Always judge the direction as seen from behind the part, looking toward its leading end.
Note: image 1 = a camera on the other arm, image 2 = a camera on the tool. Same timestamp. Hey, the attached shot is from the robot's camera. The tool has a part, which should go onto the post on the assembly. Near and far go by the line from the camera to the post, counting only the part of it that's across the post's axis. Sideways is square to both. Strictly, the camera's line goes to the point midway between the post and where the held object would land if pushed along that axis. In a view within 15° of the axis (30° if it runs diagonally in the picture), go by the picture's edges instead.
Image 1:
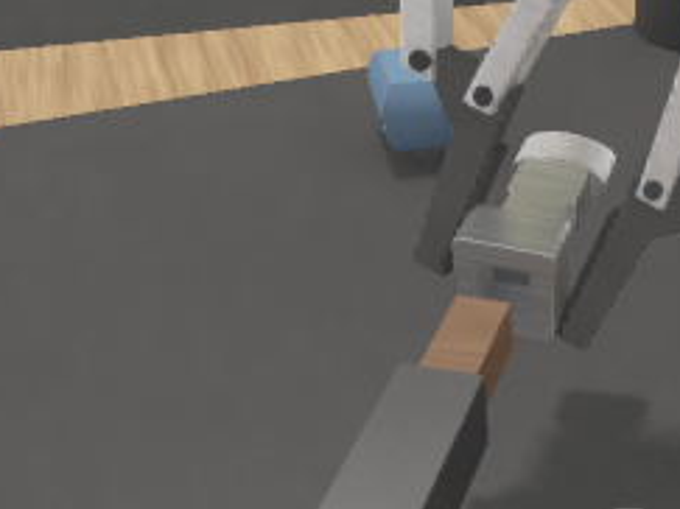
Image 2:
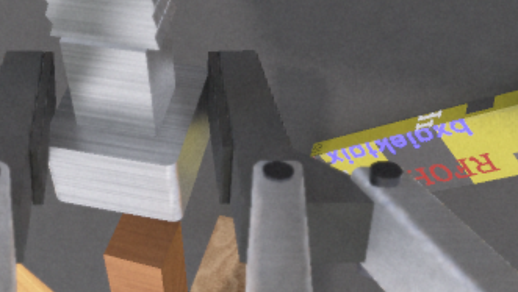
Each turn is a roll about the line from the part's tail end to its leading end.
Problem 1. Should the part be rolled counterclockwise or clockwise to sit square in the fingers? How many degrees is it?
counterclockwise, 17.2°

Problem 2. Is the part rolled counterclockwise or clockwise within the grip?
clockwise
